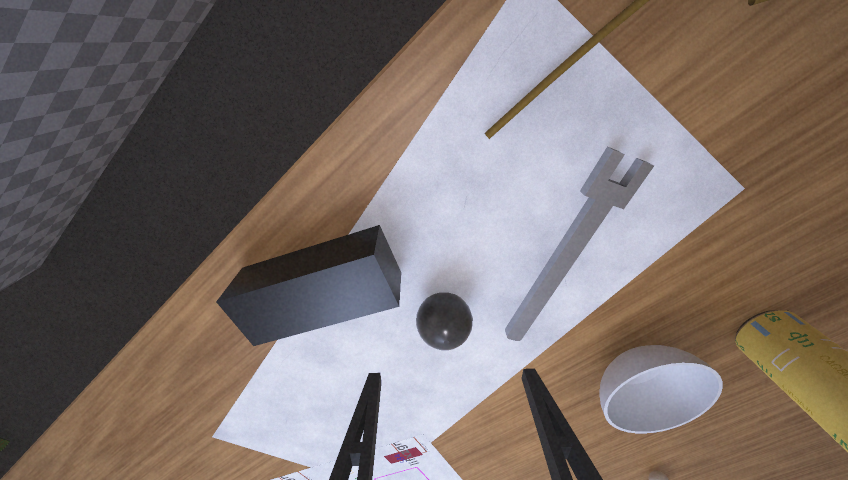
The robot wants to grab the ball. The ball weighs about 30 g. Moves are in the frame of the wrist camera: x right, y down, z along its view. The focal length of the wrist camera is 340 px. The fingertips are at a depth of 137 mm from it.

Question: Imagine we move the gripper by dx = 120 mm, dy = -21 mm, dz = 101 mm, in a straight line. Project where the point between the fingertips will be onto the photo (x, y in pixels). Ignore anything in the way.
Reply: (611, 288)

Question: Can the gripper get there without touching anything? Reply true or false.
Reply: true

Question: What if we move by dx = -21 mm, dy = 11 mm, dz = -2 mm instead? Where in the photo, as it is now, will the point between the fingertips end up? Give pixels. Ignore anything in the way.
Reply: (399, 404)
